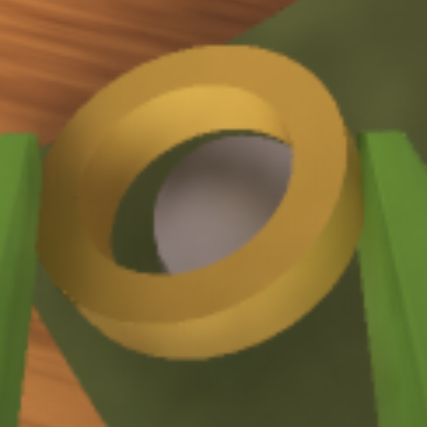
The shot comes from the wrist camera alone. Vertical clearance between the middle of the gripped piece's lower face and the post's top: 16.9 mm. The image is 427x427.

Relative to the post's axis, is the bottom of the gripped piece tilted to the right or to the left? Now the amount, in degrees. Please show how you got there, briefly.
Bottom at (211, 217)
10 mm back along its center line: (175, 163)
If it were straight, that would be at (212, 196)
The difference has a component of 37.4 px to the left
At about 10.98 px/mm, that's 37.4 / 10.98 = 3.4 mm
Its rear end leans asin(3.4 / 10) = 20° that way, so its bottom points to the right
=> Right, 20 deg
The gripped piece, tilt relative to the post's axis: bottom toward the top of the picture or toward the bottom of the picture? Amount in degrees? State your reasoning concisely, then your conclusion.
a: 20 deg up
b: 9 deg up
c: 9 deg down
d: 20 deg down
Bottom at (211, 217)
10 mm back along its center line: (175, 163)
If it were straight, that would be at (212, 196)
The difference has a component of 35.8 px toward the top of the picture
At about 10.43 px/mm, that's 35.8 / 10.43 = 3.4 mm
Its rear end leans asin(3.4 / 10) = 20° that way, so its bottom points toward the bottom of the picture
=> d
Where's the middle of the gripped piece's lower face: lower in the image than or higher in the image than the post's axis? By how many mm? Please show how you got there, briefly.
Bottom at (211, 217), post at (244, 221)
Gap along the axis ≈ 16.9 mm
Pushed straight on, it lands at (210, 245)
Its miss has a component of 24.2 px toward the bottom of the picture
Scale that way ≈ 8.59 px/mm
Offset = 24.2 / 8.59 = 2.8 mm
=> Lower, 2.8 mm
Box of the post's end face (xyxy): [154, 136, 335, 308]
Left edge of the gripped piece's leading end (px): (65, 244)
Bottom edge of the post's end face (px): (246, 308)
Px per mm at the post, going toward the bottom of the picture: 8.6
